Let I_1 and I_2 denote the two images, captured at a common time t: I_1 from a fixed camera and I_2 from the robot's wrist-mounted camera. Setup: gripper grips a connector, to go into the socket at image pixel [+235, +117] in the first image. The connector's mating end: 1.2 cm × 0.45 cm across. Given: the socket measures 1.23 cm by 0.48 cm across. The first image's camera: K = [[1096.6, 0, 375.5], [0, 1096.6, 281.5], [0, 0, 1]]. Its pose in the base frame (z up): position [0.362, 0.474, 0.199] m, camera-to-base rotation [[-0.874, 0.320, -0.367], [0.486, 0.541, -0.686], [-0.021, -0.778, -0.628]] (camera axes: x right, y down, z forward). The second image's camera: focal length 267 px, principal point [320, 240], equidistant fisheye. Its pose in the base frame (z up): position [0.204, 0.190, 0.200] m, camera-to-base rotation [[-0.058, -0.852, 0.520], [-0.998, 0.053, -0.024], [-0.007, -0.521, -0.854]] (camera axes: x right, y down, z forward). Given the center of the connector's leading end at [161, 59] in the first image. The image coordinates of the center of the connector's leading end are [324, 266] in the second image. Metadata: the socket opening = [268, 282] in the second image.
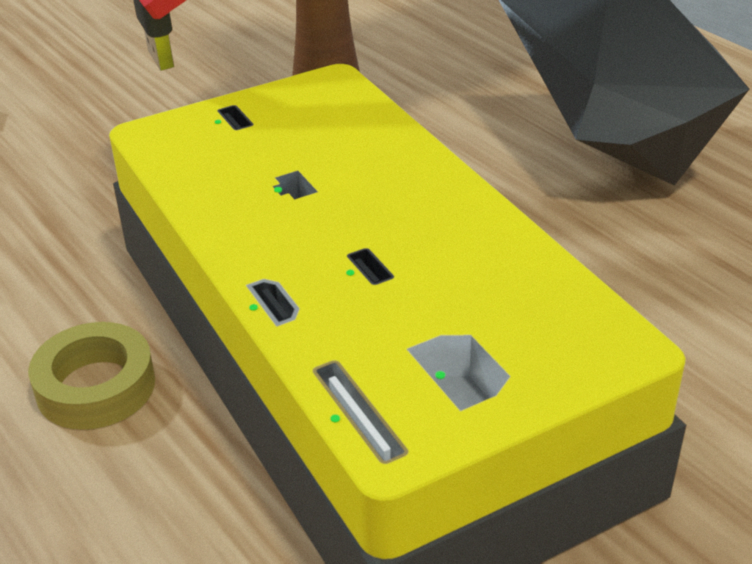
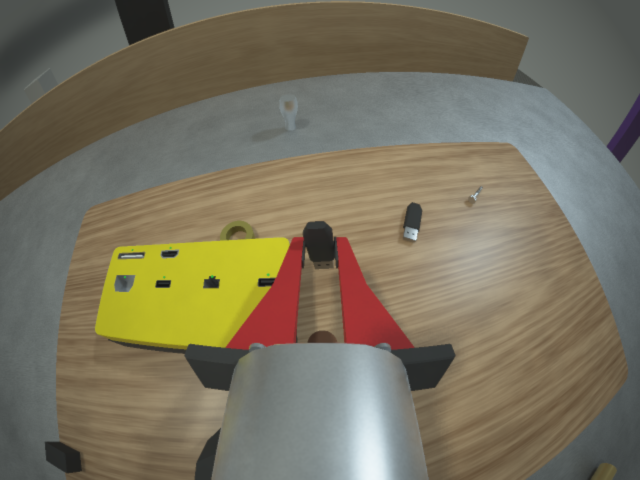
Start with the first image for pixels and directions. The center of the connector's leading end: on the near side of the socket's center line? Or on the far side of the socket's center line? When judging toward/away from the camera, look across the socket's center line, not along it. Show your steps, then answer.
The first image: tip at [161, 59], socket at [235, 117]
The second image: tip at [324, 266], socket at [268, 282]
Let g be the gap along the axis, d the offset away from the first image's camera, and s the offset to the right in the first image
s ≈ -18.6 mm
In the first image it looks 19.1 mm out along the axis: 0.87 g + 0.5 d + 0.02 s = 19.1
In the second image it looks -6.0 mm out along the axis: 0.42 g - 0.62 d - 0.66 s = -6.0
Solving: g = 3.9 mm, d = 32.1 mm
Answer: Far side
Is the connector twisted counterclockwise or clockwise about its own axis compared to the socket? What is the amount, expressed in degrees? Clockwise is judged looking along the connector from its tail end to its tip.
Clockwise, 3 degrees
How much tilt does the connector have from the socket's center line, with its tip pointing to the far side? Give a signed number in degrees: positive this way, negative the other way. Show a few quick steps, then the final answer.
If it were straight, the connector would be seen about 63° from end-on
It's seen about 57° from end-on
Its tail end leans 63 - 57 = 6° to the near side, so its tip points to the far side
Answer: 6
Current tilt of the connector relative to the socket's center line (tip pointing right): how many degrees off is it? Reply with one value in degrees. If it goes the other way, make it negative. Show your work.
Tip at [161, 59]
10 mm back along its center line: [155, 30]
If it were straight, that would be at [156, 28]
The difference has a component of 0.7 px left
At about 3.48 px/mm, that's 0.7 / 3.48 = 0.2 mm
Its tail end leans asin(0.2 / 10) = 1° that way, so its tip points right
Answer: 1
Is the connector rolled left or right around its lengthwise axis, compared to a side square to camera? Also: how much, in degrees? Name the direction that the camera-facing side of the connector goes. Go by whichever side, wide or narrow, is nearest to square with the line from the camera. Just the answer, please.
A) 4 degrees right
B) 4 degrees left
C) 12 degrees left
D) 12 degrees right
D
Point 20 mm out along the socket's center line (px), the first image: [227, 52]
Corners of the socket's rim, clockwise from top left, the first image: [218, 110], [234, 105], [252, 125], [236, 129]
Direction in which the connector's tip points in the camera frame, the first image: [0.02, 0.70, 0.71]
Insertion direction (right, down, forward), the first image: [0.02, 0.78, 0.63]
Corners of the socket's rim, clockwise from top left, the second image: [258, 279], [277, 278], [277, 285], [258, 285]
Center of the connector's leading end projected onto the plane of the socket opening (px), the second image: [324, 268]
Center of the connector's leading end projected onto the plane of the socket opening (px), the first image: [163, 71]
